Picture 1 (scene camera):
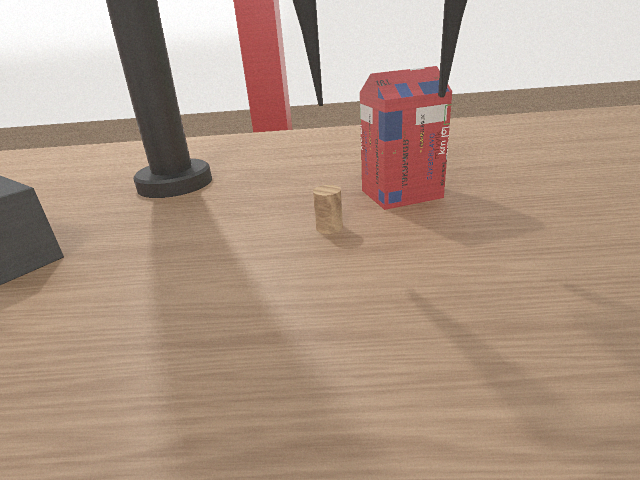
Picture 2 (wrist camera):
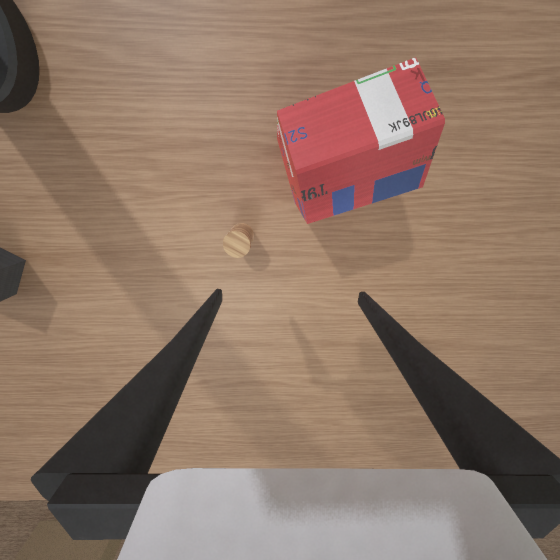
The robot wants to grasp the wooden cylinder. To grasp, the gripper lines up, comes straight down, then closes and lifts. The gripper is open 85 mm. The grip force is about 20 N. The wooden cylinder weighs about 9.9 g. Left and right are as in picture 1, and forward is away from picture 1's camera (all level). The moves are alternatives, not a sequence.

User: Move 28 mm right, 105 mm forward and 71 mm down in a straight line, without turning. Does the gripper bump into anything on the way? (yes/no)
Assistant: yes

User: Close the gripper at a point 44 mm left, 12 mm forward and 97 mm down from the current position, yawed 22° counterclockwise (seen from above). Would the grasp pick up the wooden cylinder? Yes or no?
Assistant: Yes

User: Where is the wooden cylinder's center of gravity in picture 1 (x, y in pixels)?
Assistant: [328, 209]

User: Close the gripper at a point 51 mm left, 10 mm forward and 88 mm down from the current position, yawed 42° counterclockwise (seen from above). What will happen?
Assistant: It's held firmly, and lifts cleanly.

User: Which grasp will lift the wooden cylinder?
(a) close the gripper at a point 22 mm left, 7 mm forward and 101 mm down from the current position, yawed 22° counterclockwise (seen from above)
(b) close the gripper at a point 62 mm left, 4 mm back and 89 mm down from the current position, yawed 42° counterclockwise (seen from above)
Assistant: (b)

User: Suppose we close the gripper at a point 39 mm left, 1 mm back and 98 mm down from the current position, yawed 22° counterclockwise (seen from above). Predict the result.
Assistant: It slips out as the fingers close.

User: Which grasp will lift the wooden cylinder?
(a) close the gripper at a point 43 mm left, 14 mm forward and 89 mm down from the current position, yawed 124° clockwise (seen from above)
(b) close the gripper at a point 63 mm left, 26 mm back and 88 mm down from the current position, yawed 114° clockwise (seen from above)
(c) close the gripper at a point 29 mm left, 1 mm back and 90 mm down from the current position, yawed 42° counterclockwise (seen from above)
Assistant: (a)

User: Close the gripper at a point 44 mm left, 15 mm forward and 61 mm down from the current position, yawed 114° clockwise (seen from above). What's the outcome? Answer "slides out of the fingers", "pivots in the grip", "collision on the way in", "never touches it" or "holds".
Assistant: never touches it

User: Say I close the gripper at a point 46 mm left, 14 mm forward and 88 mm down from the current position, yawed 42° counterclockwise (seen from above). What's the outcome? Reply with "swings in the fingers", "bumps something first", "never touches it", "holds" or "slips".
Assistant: holds

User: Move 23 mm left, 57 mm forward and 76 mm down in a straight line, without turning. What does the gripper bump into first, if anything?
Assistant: The carton
